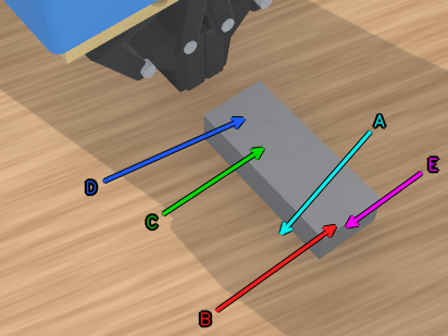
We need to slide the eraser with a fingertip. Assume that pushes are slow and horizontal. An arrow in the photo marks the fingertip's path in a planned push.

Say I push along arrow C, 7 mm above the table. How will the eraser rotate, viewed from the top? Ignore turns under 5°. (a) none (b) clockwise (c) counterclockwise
b
